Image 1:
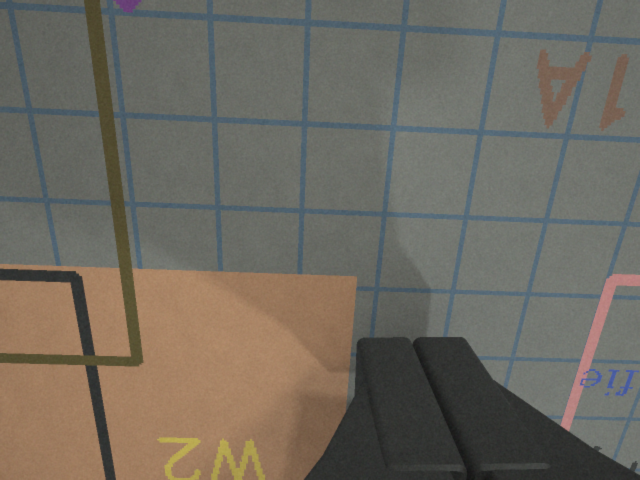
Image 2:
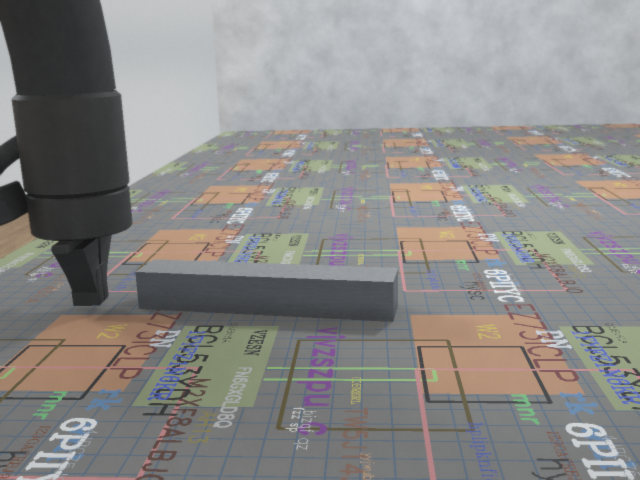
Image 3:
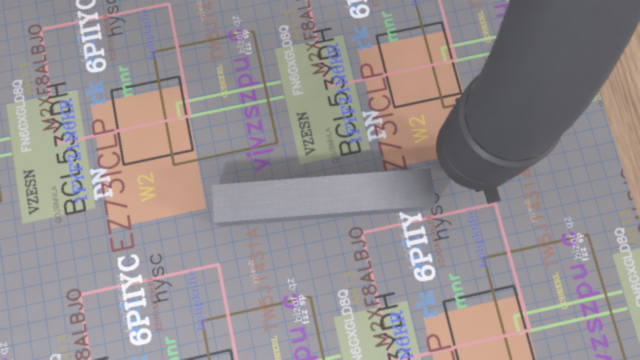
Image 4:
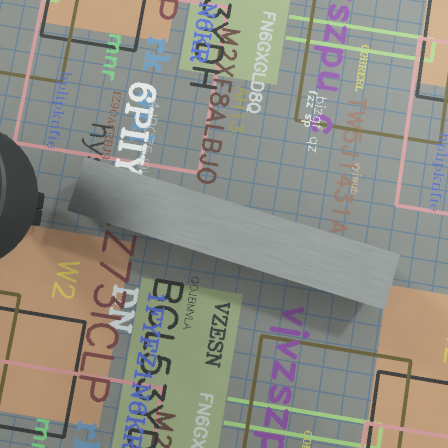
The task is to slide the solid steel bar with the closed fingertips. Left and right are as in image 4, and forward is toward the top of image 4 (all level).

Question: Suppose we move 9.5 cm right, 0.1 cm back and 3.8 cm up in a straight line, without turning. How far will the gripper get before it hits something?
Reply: About 2.7 cm
